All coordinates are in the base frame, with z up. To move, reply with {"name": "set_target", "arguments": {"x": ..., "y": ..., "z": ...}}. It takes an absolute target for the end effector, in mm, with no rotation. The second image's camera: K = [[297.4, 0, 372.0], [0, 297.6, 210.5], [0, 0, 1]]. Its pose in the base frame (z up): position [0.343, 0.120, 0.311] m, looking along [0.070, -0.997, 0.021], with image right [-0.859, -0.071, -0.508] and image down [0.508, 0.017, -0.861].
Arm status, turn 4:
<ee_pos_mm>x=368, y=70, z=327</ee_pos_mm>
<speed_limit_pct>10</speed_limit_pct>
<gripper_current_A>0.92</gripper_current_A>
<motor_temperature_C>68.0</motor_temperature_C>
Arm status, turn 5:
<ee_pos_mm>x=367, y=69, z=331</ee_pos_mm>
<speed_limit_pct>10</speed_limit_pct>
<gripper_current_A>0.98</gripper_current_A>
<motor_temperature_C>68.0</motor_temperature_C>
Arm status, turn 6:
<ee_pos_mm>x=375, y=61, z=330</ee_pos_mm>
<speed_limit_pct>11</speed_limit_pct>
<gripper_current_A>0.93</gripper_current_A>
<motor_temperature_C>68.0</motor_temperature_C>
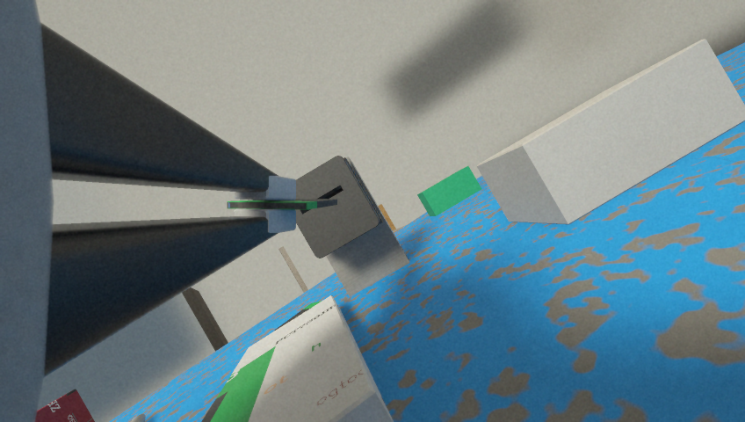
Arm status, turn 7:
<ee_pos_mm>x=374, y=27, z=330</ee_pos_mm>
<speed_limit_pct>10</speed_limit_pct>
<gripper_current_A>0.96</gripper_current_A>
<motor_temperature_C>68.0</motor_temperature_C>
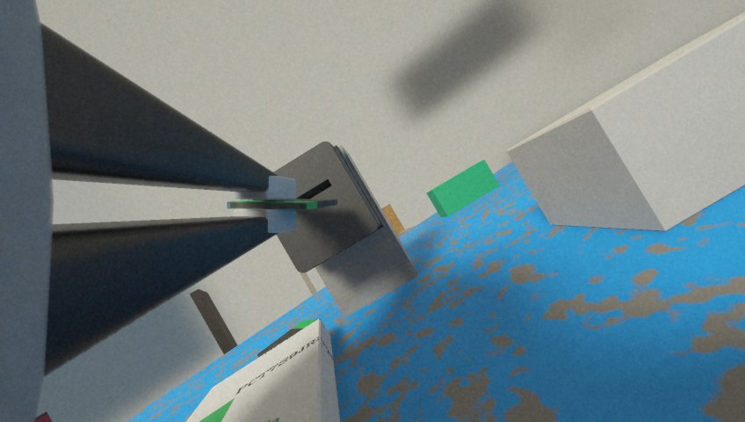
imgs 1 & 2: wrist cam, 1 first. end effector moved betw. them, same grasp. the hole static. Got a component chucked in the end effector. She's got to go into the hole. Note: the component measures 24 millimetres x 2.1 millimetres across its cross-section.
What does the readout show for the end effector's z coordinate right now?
330 mm

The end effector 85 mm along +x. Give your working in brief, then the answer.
Now at x=374, y=27, z=330
Move by x=85, y=0, z=0
x: 374 + 85 = 459
y: 27 + 0 = 27
z: 330 + 0 = 330
Answer: {"name": "set_target", "arguments": {"x": 459, "y": 27, "z": 330}}

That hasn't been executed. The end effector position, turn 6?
x=375, y=61, z=330
